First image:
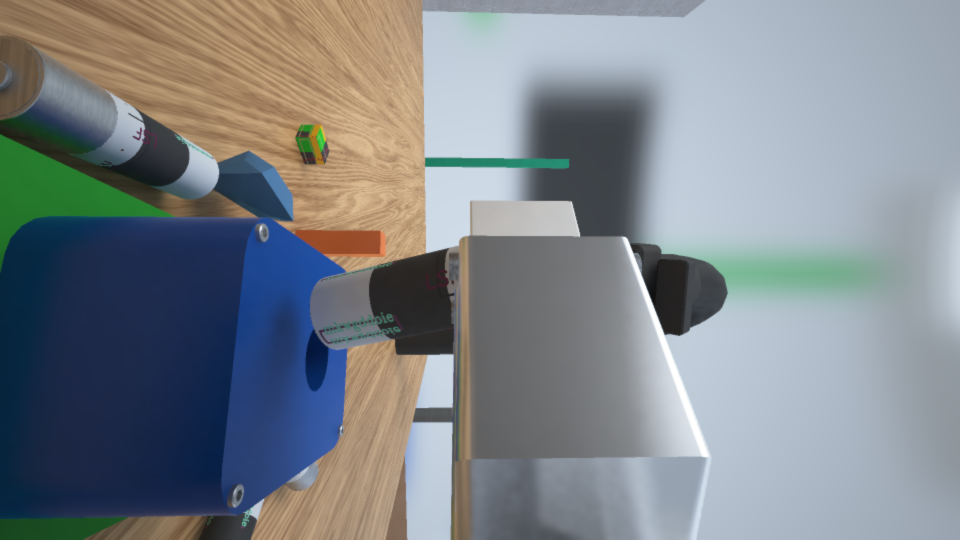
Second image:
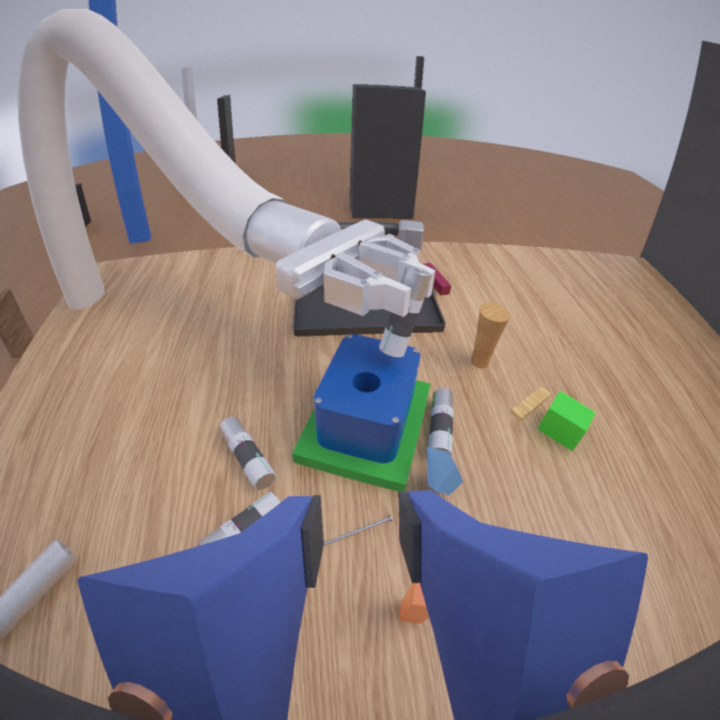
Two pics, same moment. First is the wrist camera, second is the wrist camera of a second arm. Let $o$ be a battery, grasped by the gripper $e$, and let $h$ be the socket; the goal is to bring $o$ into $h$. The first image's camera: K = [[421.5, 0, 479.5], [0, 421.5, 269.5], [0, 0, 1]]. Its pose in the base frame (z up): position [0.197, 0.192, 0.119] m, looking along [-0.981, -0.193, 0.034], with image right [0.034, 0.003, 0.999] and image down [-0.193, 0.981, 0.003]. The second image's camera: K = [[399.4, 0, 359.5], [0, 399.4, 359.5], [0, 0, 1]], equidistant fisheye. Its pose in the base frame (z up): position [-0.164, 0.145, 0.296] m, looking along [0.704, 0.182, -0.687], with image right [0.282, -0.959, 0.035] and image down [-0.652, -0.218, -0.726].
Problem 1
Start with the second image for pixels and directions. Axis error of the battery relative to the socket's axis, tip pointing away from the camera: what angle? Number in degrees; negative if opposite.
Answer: -17
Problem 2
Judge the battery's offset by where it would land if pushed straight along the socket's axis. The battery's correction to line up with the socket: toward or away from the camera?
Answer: Toward
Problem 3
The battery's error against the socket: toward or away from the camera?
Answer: Away
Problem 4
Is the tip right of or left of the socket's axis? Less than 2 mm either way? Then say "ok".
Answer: Right
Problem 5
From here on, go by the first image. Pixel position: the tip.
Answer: (333,313)
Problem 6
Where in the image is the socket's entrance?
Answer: (317,357)
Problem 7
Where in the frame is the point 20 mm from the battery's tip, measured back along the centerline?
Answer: (395,299)
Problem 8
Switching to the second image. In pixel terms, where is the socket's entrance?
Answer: (366,381)
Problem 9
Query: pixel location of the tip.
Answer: (391,350)
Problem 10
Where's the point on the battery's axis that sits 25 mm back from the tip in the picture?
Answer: (401,323)
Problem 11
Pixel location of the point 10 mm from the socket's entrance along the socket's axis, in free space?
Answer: (367,373)
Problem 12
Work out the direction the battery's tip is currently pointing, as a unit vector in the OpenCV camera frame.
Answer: [-0.27, 0.86, 0.44]
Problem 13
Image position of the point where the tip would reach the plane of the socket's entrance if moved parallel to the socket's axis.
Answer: (390,362)
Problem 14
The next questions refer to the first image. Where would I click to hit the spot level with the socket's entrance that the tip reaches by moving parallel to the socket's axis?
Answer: (287,313)
